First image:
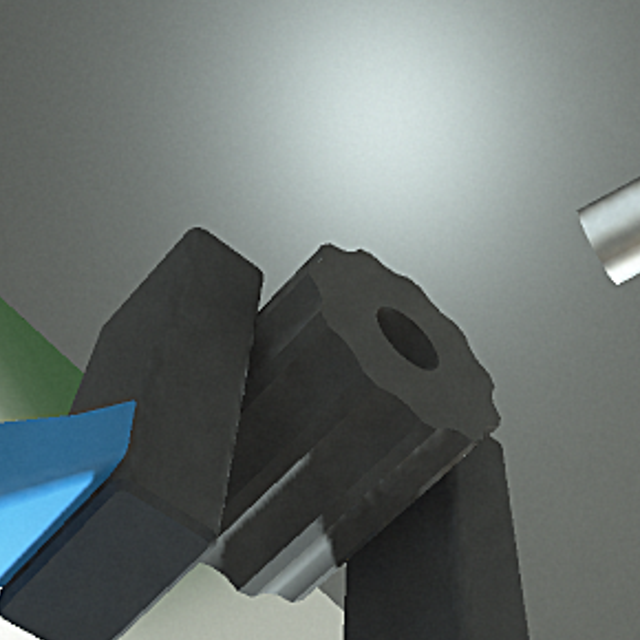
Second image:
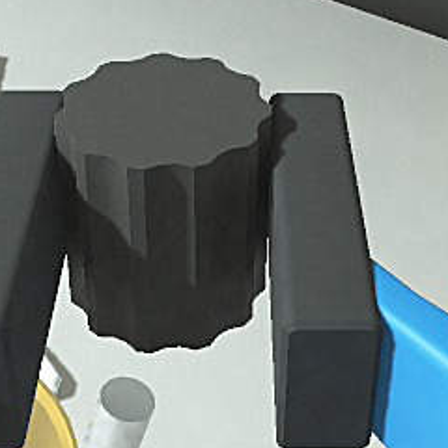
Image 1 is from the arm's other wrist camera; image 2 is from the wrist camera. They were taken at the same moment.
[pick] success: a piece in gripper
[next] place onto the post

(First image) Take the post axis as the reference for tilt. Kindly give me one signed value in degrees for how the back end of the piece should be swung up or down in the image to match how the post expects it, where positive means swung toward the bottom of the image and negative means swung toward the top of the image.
-14.8°
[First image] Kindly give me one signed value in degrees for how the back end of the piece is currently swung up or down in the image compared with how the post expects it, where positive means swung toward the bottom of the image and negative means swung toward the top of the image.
+14.8°
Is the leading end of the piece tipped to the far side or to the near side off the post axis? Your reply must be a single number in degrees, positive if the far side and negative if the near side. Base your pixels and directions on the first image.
-7.5
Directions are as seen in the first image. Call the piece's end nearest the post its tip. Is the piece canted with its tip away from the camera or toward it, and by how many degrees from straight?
Tip toward the camera, 7.5°
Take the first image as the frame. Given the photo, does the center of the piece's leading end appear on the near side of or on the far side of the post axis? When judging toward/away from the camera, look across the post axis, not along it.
far side
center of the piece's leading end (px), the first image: [408, 338]
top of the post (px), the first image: [597, 246]
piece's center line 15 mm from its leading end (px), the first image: [292, 449]
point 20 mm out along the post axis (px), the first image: [379, 361]
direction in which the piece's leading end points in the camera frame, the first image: [0.67, -0.65, -0.36]
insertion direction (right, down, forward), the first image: [0.85, -0.46, -0.25]
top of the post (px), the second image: [127, 399]
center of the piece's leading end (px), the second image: [168, 281]
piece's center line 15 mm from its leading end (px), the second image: [165, 168]
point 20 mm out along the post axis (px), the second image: [175, 270]
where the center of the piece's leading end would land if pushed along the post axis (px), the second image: [128, 390]
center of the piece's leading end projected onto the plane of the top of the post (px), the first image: [595, 239]
